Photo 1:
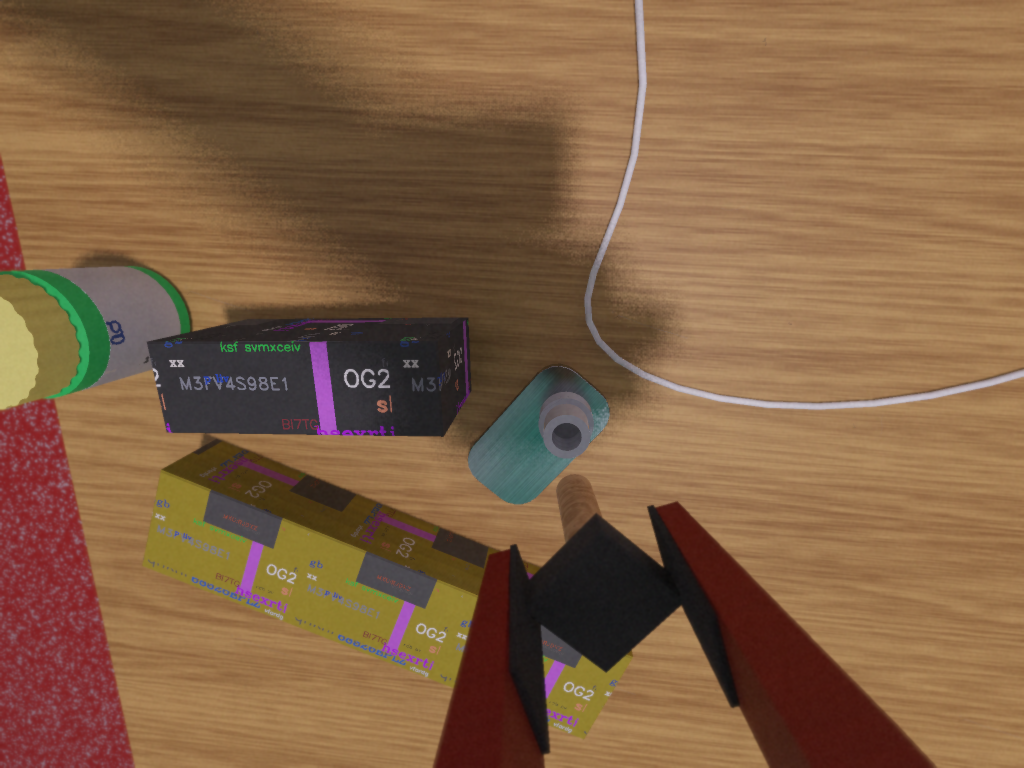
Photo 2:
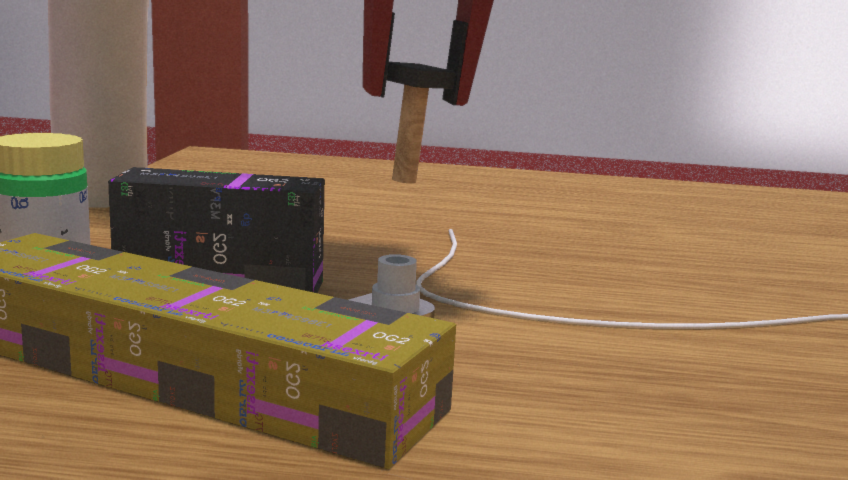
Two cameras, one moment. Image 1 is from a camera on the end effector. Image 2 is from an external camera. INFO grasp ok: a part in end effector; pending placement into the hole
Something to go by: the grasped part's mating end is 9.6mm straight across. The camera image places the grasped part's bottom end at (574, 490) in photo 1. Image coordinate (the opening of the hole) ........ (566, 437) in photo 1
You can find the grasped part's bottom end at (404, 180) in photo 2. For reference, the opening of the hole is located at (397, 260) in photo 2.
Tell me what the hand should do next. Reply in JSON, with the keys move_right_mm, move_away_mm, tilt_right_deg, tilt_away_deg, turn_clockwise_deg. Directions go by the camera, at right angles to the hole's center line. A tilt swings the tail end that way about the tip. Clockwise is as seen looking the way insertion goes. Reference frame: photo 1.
{"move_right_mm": -1.2, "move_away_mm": -2.2, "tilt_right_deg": -5, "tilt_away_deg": 1, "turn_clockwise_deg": 0}
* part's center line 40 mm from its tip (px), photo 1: (600, 589)
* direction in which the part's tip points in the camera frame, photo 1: [0.00, -0.25, 0.97]
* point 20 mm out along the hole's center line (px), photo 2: (399, 212)
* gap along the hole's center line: 33 mm
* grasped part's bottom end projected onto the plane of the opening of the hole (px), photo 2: (400, 261)
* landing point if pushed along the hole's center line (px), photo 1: (570, 442)

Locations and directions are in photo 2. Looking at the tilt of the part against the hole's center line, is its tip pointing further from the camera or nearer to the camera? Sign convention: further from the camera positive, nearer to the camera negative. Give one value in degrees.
-1

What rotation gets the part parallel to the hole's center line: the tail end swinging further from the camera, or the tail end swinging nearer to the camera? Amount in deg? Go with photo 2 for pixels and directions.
nearer, 1 degree
